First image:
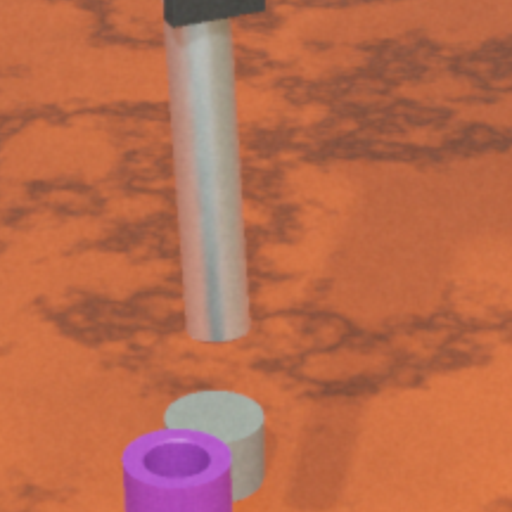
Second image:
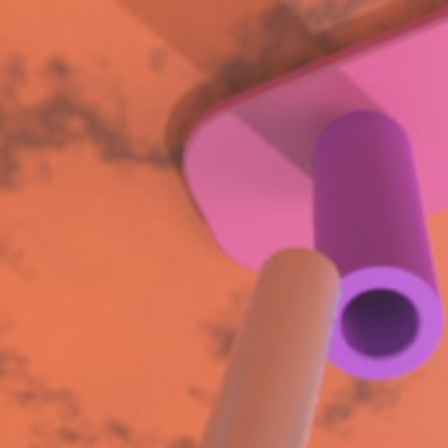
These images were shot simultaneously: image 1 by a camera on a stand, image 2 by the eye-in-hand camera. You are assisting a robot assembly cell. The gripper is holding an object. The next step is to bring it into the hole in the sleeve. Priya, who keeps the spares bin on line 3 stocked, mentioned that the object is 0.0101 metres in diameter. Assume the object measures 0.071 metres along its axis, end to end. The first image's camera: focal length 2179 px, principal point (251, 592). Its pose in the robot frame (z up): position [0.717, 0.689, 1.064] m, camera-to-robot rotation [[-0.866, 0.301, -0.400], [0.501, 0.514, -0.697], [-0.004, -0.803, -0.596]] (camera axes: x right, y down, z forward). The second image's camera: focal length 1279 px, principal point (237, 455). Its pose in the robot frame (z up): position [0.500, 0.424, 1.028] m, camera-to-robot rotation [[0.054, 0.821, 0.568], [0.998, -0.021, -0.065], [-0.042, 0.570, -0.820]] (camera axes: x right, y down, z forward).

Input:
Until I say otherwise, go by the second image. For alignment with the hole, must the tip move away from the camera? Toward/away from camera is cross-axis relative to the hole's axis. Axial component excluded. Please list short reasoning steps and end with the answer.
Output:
The second image: tip at (299, 282), hole at (378, 324)
The first image: tip at (218, 333), hole at (176, 457)
Let g be the gap along the axis, d the offset away from the second image's camera, and s the offset to the right in the second image
s ≈ -9.7 mm
In the second image it looks -6.0 mm out along the axis: 0.49 g + 0.87 d + 0.05 s = -6.0
In the first image it looks 19.6 mm out along the axis: 0.84 g - 0.27 d - 0.47 s = 19.6
Solving: g = 13.4 mm, d = -13.9 mm
Answer: yes

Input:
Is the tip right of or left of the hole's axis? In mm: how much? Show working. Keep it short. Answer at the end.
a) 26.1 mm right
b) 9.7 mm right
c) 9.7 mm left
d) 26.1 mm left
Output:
Tip at (299, 282), hole at (378, 324)
Gap along the axis ≈ 13.4 mm
Pushed straight in, it lands at (300, 234)
Its miss has a component of 73.9 px left
Scale that way ≈ 7.64 px/mm
Offset = 73.9 / 7.64 = 9.7 mm
Answer: c

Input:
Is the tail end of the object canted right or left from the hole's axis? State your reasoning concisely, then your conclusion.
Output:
Tip at (299, 282)
30 mm back along its center line: (261, 415)
If it were straight, that would be at (299, 419)
The difference has a component of 37.3 px left
At about 9.91 px/mm, that's 37.3 / 9.91 = 3.8 mm
Its tail end leans asin(3.8 / 30) = 7° that way, so its tip points right
Answer: left

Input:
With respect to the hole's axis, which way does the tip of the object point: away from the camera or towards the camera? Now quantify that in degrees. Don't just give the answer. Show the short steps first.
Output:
Tip at (299, 282)
30 mm back along its center line: (261, 415)
If it were straight, that would be at (299, 419)
The difference has a component of 4.8 px towards the camera
At about 8.33 px/mm, that's 4.8 / 8.33 = 0.6 mm
Its tail end leans asin(0.6 / 30) = 1° that way, so its tip points away from the camera
Answer: 1 degree away
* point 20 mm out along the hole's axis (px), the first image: (173, 347)
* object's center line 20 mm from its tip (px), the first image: (210, 214)
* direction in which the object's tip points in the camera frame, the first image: [0.06, 0.87, 0.50]
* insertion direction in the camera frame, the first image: [0.00, 0.80, 0.60]
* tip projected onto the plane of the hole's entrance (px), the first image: (219, 405)

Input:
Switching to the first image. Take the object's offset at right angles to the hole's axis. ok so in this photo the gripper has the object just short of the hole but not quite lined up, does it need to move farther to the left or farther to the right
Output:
farther to the left

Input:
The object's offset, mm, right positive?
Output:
7.0 mm

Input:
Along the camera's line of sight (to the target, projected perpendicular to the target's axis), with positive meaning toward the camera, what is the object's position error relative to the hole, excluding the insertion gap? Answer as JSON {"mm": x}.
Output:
{"mm": -15.4}
